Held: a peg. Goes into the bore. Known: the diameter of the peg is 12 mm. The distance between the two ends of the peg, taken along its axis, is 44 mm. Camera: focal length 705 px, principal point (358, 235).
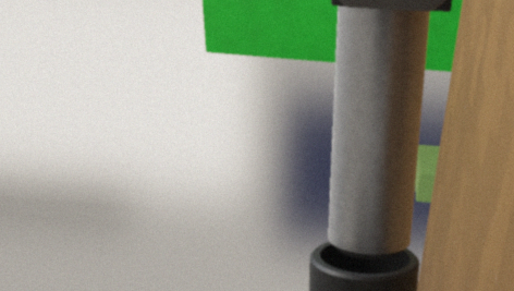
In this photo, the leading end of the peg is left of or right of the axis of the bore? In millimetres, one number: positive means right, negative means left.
0
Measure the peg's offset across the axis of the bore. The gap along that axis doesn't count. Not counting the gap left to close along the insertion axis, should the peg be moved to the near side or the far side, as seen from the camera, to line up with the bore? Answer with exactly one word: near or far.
near
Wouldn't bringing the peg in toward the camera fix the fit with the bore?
Yes
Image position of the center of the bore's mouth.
(364, 256)
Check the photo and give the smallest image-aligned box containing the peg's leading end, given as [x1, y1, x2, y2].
[336, 236, 400, 259]
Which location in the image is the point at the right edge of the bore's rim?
(410, 258)
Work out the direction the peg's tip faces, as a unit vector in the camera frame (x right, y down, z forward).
[-0.05, 0.94, 0.34]
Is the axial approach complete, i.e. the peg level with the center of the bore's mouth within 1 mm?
yes
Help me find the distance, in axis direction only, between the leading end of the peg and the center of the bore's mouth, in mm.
0 mm
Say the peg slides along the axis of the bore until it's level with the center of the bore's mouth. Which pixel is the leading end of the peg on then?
(368, 248)
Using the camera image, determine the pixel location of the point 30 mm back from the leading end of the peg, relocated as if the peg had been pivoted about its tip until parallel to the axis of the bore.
(382, 35)
